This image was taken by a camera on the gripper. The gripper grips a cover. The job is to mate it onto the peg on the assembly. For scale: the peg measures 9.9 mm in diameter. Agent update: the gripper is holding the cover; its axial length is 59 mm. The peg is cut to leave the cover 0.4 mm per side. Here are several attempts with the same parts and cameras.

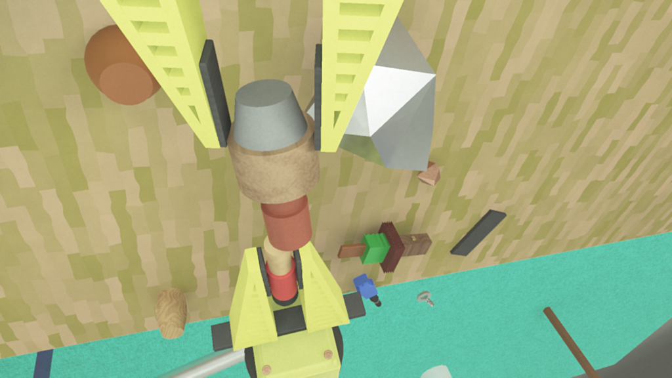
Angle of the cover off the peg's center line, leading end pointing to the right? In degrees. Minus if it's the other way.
+3

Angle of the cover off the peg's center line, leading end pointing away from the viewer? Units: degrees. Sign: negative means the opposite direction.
-17
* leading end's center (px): (290, 235)
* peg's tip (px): (276, 243)
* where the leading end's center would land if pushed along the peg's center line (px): (291, 242)
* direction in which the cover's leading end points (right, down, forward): [0.06, 0.76, 0.65]

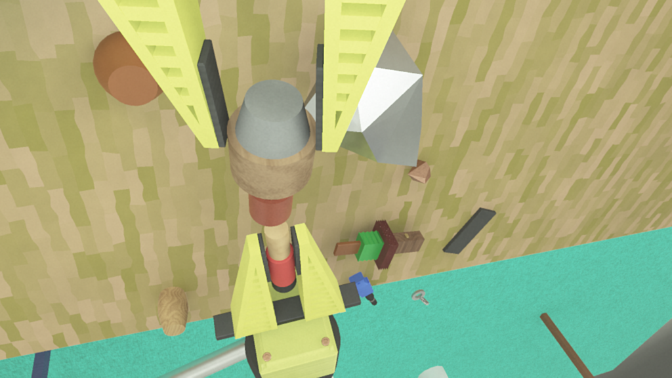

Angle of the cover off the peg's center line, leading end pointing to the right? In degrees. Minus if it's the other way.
-6

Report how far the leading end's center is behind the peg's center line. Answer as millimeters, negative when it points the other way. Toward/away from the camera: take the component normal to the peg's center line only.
+2

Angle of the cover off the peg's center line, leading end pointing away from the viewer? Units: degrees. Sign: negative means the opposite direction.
+2
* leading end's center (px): (270, 208)
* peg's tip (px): (276, 228)
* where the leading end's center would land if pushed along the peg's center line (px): (273, 225)
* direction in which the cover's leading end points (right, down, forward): [-0.14, 0.55, 0.83]

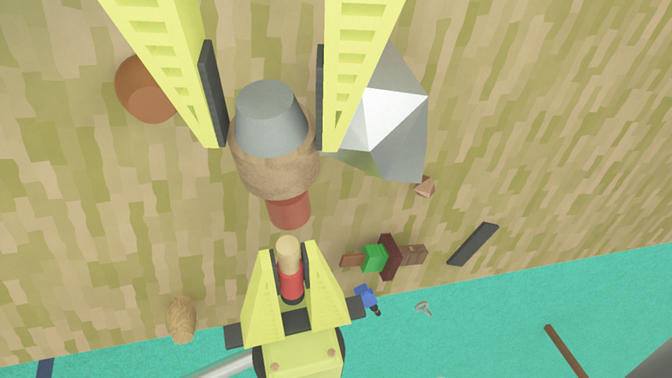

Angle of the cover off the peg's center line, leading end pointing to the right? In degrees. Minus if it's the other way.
+4

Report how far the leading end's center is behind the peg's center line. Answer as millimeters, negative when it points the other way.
0

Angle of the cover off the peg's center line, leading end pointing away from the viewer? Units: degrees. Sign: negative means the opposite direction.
-1
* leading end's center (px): (290, 212)
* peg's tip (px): (287, 245)
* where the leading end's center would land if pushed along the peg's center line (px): (292, 243)
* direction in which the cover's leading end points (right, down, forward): [0.04, 0.58, 0.81]

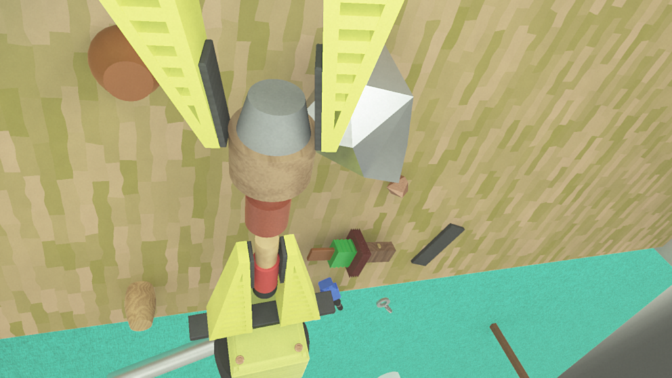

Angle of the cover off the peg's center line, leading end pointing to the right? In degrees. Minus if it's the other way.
-1

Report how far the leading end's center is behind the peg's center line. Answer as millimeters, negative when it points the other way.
-3

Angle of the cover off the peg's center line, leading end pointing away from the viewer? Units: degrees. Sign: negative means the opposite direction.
-7
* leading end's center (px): (266, 220)
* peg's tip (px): (267, 238)
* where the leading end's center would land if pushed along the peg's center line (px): (265, 243)
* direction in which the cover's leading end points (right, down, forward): [-0.16, 0.64, 0.75]

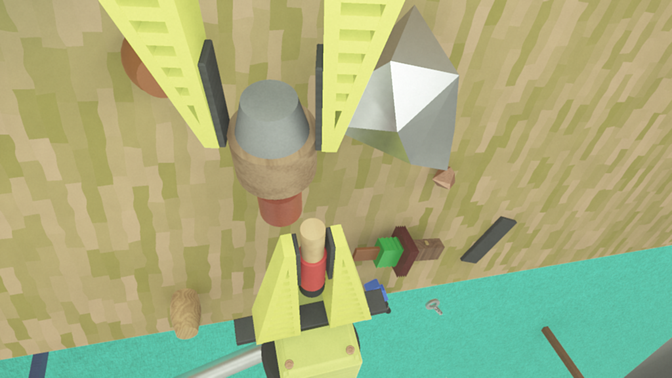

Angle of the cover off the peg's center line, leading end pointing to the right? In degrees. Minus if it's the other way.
0

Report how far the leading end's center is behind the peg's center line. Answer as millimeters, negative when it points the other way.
+7

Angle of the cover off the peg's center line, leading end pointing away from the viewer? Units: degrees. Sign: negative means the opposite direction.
+1
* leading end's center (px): (281, 208)
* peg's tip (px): (312, 228)
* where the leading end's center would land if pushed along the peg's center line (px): (281, 214)
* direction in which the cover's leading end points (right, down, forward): [-0.05, 0.55, 0.83]

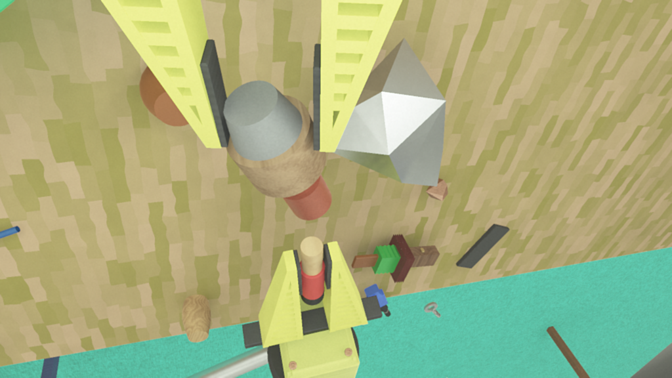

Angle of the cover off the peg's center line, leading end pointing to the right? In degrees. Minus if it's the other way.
+17

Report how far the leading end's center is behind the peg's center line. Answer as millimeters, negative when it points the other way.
+3

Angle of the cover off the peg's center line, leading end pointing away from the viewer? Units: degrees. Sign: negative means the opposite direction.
+4
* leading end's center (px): (311, 201)
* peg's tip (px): (311, 246)
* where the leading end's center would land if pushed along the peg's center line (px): (312, 240)
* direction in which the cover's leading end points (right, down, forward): [0.24, 0.49, 0.84]

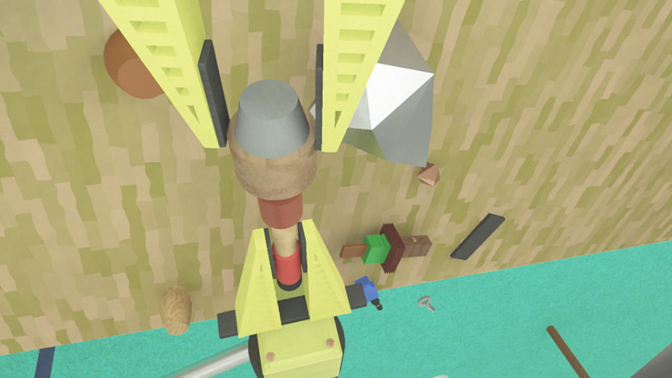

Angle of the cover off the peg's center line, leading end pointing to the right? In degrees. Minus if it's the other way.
0

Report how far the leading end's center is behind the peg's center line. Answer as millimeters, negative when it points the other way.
0

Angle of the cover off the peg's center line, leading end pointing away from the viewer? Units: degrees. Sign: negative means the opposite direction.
0
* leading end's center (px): (281, 211)
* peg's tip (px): (283, 223)
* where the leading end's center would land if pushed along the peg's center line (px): (283, 223)
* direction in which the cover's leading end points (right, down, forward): [-0.04, 0.57, 0.82]

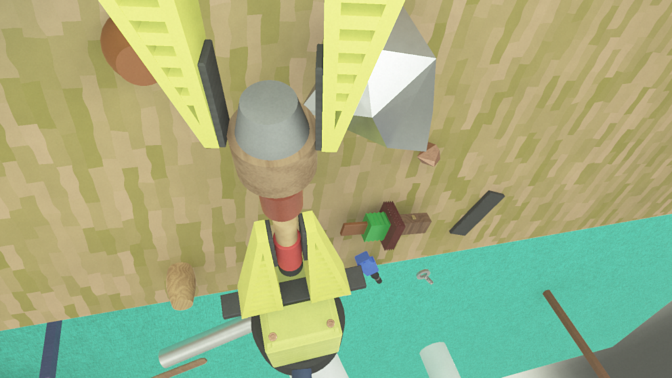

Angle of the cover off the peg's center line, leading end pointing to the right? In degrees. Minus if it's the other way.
0

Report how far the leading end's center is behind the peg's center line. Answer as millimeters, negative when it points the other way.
0

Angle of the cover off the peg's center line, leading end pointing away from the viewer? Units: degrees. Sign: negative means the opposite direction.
0
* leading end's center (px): (282, 203)
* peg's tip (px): (283, 216)
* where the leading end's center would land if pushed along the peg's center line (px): (283, 215)
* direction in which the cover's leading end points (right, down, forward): [-0.04, 0.51, 0.86]
